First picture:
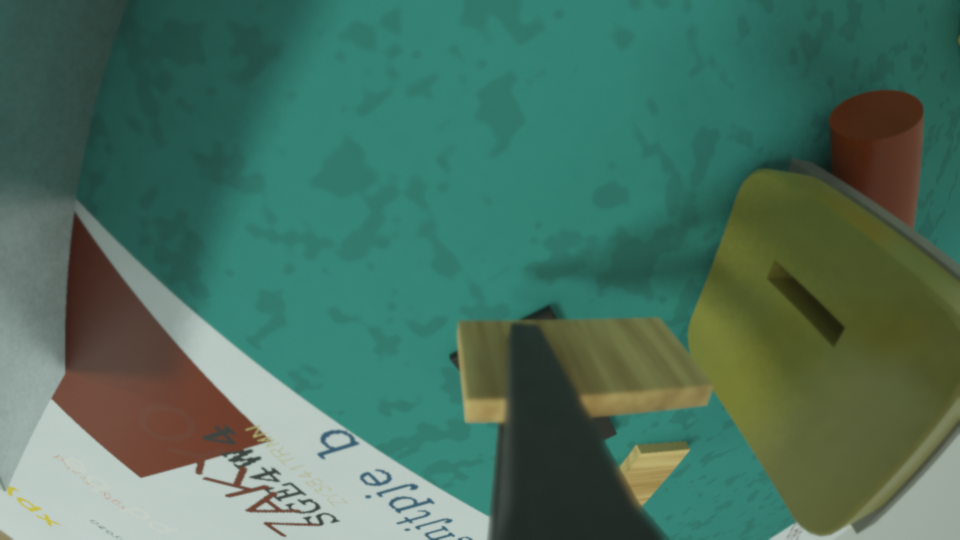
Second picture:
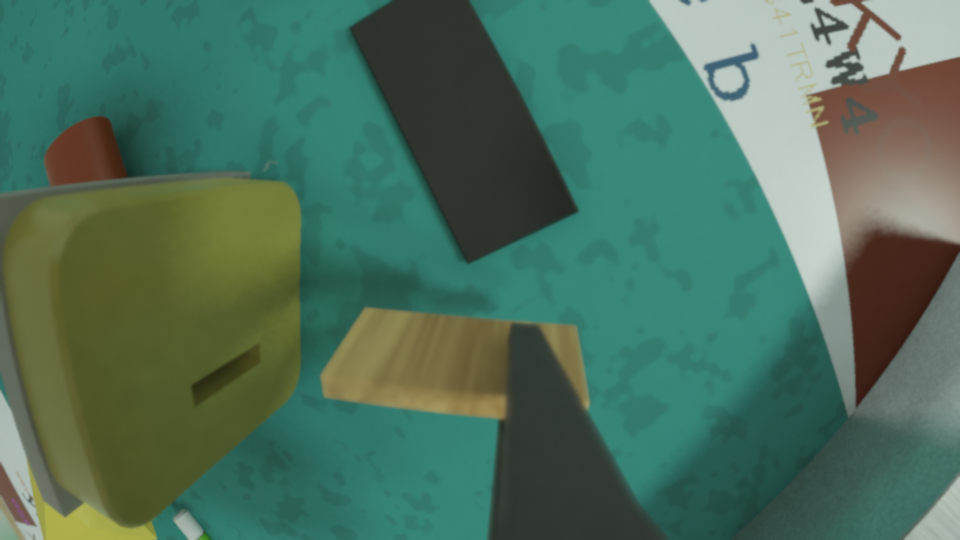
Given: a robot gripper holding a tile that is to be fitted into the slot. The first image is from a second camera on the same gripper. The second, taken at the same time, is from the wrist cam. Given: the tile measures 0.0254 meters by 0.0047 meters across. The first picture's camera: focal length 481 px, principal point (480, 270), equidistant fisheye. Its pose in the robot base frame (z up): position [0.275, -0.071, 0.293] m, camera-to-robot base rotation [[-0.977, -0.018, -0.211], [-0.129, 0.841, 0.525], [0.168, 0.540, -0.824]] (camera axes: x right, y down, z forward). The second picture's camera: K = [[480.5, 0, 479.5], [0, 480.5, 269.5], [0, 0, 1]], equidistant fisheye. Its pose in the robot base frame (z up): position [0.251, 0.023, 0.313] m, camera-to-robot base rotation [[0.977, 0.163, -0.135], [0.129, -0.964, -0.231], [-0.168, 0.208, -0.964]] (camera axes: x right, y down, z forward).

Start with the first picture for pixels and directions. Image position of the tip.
(682, 357)
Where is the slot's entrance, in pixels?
(803, 300)
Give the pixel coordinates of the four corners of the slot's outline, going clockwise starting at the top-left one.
(774, 259), (845, 327), (833, 347), (766, 278)
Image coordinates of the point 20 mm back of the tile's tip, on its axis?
(590, 362)
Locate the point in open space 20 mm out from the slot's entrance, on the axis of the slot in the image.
(740, 305)
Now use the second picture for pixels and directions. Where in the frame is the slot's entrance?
(229, 372)
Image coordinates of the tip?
(345, 347)
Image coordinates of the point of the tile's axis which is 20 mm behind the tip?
(448, 359)
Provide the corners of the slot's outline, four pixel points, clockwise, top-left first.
(191, 385), (259, 342), (260, 362), (194, 407)
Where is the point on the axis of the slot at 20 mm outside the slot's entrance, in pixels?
(304, 393)
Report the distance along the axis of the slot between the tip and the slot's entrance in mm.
29.7 mm
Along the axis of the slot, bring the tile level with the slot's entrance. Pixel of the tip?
(224, 320)
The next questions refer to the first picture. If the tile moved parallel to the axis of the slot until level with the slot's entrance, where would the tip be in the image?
(781, 345)
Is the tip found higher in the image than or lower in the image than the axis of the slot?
Lower
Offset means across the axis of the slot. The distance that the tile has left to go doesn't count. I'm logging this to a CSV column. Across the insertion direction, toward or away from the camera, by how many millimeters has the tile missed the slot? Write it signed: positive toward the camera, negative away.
-8.3
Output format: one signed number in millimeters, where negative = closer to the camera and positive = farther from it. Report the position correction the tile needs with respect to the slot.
-8.3
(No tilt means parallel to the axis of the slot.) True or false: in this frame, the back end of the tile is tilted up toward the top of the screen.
True
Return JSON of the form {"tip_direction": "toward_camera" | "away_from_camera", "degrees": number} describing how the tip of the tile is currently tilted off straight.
{"tip_direction": "toward_camera", "degrees": 5}
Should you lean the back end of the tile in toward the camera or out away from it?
toward
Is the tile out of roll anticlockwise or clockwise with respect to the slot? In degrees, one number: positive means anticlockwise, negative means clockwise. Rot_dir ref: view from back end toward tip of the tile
9
